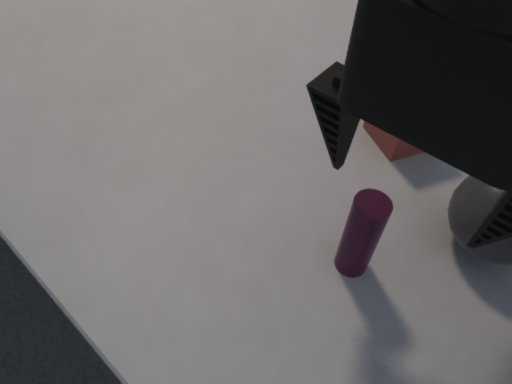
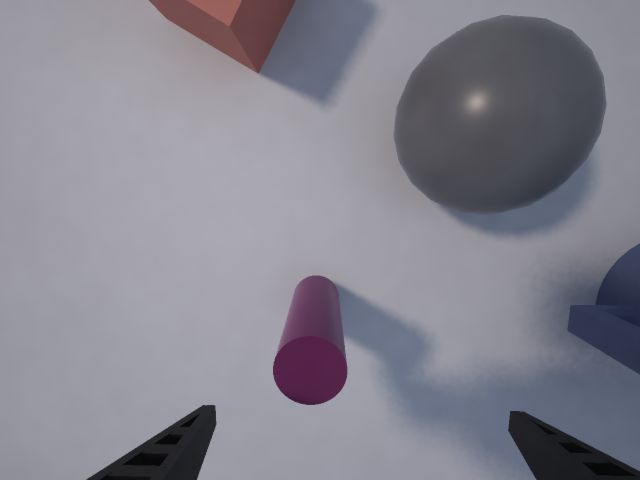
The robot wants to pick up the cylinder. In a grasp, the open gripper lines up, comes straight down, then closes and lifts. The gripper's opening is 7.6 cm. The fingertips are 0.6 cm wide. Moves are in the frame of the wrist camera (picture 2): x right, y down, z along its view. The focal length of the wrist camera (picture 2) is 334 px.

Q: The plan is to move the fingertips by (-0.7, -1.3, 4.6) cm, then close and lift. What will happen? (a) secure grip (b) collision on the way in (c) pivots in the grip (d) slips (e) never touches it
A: a

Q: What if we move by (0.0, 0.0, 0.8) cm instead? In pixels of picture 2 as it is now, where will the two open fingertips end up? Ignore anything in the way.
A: (224, 399) and (492, 404)
